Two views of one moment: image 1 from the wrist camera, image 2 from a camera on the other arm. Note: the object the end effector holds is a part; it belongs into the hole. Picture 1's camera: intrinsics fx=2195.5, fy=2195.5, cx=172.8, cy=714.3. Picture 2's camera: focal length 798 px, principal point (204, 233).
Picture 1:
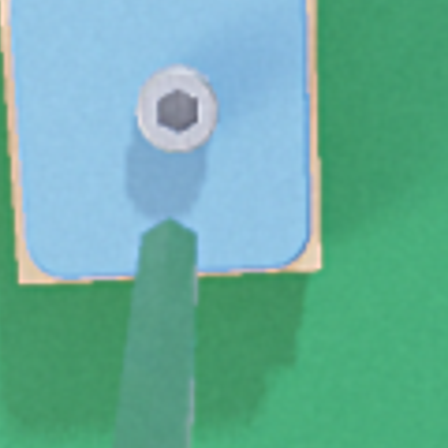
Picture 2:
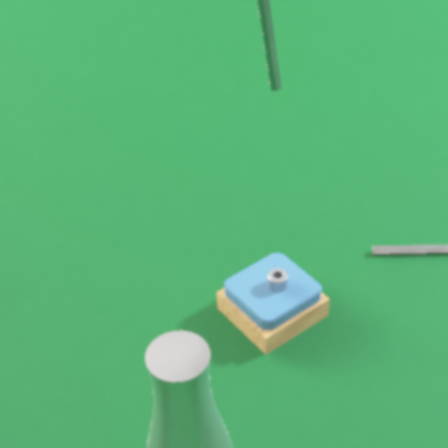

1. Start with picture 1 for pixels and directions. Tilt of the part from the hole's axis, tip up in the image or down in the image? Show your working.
Tip at (169, 248)
30 mm back along its center line: (153, 435)
If it were straight, that would be at (182, 356)
The difference has a component of 80.3 px down in the image
At about 21.33 px/mm, that's 80.3 / 21.33 = 3.8 mm
Its back end leans asin(3.8 / 30) = 7° that way, so its tip points up in the image
So: up

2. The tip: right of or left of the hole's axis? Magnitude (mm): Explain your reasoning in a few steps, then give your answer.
Tip at (169, 248), hole at (178, 112)
Gap along the axis ≈ 80.0 mm
Pushed straight in, it lands at (153, 106)
Its miss has a component of 24.2 px left
Scale that way ≈ 10.8 px/mm
Offset = 24.2 / 10.8 = 2.2 mm
So: left, 2.2 mm

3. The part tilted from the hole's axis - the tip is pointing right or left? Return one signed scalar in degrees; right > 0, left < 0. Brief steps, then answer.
Tip at (169, 248)
30 mm back along its center line: (153, 435)
If it were straight, that would be at (182, 356)
The difference has a component of 28.6 px left
At about 21.66 px/mm, that's 28.6 / 21.66 = 1.3 mm
Its back end leans asin(1.3 / 30) = 2° that way, so its tip points right
So: 2
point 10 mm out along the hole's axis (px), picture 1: (180, 124)
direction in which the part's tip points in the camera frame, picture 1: [0.02, -0.48, 0.88]
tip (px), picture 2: (276, 88)
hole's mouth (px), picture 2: (277, 274)
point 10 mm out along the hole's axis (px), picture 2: (278, 255)
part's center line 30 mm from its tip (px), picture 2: (263, 1)
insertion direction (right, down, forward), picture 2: [0.06, 0.74, 0.67]
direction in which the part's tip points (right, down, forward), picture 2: [0.18, 0.71, 0.68]
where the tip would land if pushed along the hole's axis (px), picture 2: (275, 270)
